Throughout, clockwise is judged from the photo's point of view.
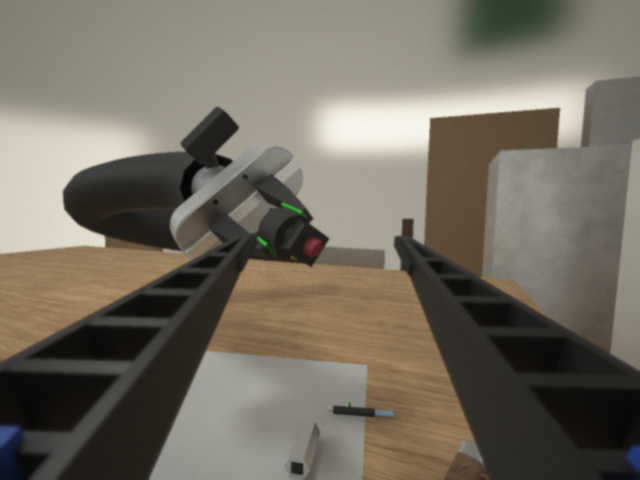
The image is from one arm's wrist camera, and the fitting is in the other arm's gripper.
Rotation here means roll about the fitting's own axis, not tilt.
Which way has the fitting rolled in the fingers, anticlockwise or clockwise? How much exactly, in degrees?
16 degrees anticlockwise
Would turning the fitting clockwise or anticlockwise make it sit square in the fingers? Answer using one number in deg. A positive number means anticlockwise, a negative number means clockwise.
-16
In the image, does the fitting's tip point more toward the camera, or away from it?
toward
